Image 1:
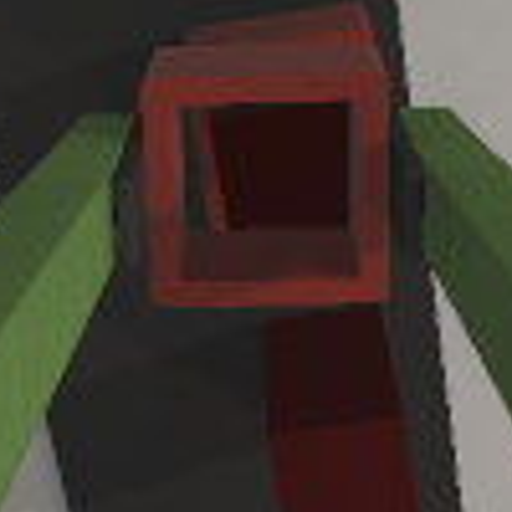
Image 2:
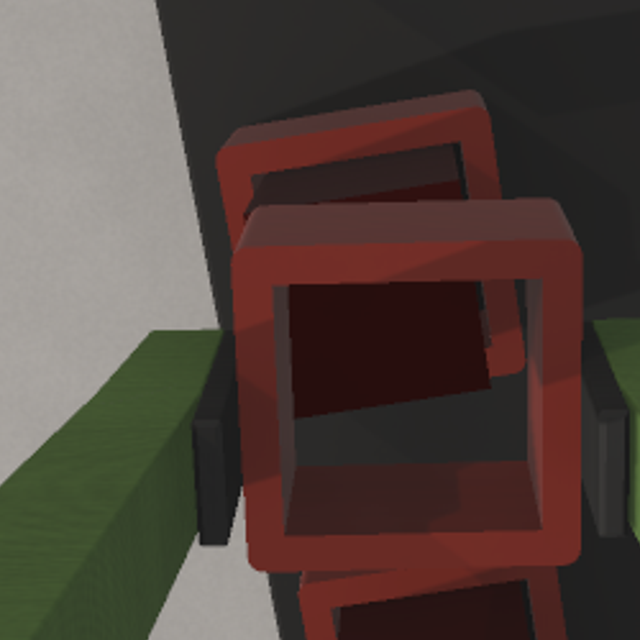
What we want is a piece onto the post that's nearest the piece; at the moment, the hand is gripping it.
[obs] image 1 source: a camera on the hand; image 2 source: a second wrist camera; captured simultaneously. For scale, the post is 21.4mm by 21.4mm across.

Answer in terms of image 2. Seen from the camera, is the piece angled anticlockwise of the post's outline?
No

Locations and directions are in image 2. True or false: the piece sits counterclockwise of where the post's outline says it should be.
False.

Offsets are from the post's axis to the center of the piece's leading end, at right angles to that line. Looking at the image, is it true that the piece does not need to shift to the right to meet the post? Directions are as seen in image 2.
Yes

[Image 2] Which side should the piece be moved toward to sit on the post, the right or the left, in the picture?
left

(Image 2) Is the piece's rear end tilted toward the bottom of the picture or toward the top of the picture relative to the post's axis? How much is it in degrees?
2 degrees down

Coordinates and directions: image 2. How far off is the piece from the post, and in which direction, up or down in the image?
4.7 mm down
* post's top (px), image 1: x=294, y=177
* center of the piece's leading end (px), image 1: x=266, y=149
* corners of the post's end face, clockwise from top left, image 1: x=207, y=118, x=359, y=94, x=378, y=235, x=232, y=257
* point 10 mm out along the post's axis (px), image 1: x=297, y=202
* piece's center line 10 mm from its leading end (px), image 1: x=267, y=171
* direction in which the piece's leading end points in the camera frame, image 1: [0.00, -0.29, 0.96]
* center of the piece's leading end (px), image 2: x=408, y=352
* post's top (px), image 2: x=368, y=302
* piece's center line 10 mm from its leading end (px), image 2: x=409, y=381
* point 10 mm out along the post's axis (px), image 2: x=366, y=325
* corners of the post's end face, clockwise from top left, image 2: x=243, y=214, x=459, y=179, x=491, y=388, x=281, y=421
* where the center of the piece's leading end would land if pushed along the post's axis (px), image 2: x=408, y=348
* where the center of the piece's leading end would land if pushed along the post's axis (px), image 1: x=266, y=146

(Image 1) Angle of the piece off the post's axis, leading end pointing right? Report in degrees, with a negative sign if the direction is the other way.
0

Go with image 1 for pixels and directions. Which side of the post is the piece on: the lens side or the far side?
the lens side
